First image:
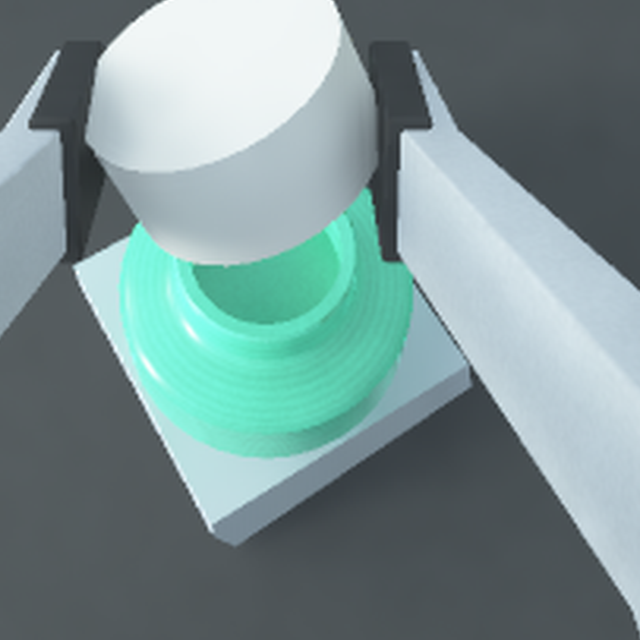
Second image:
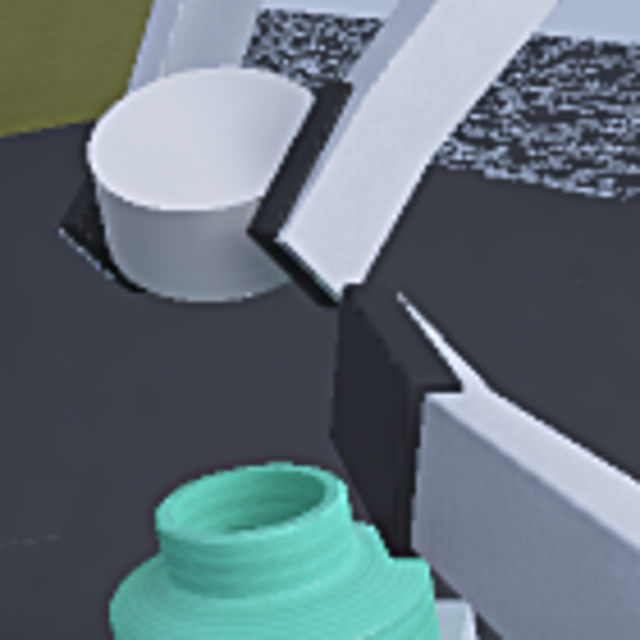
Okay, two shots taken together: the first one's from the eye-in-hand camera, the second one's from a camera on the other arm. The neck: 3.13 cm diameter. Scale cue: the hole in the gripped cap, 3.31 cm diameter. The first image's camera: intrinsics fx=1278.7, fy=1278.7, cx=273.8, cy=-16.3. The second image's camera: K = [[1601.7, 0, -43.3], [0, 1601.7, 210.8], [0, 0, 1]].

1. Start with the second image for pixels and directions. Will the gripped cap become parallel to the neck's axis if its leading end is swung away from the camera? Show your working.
If it were straight, the gripped cap would be seen about 78° from end-on
It's seen about 50° from end-on
Its back end leans 78 - 50 = 28° toward the camera, so its leading end points away from the camera
Answer: No

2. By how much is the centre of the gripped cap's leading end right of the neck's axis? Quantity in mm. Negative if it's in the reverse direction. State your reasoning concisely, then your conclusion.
Leading end at (220, 226), neck at (248, 499)
Gap along the axis ≈ 45.2 mm
Pushed straight on, it lands at (272, 489)
Its miss has a component of 25.2 px right
Scale that way ≈ 6.16 px/mm
Offset = 25.2 / 6.16 = 4.1 mm
Answer: 4.1

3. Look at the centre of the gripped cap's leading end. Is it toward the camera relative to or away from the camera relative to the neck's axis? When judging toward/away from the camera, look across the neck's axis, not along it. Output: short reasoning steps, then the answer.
The second image: leading end at (220, 226), neck at (248, 499)
The first image: leading end at (259, 158), neck at (265, 249)
Let g be the gap along the axis, d the offset away from the second image's camera, and s the offset to the right in the second image
s ≈ 4.1 mm
In the second image it looks 43.1 mm out along the axis: 0.93 g + 0.36 d = 43.1
In the first image it looks 12.2 mm out along the axis: 0.37 g - 0.63 d - 0.68 s = 12.2
Solving: g = 45.3 mm, d = 2.8 mm
Answer: Away

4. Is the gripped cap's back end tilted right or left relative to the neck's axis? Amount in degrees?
1° right
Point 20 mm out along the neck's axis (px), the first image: (265, 200)
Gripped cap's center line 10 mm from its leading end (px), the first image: (231, 108)
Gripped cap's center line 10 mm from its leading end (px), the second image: (212, 177)
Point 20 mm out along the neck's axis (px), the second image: (225, 384)
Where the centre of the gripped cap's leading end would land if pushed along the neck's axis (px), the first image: (262, 278)

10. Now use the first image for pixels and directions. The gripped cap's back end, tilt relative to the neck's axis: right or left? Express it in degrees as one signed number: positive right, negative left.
-21

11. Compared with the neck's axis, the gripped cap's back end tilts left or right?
Left
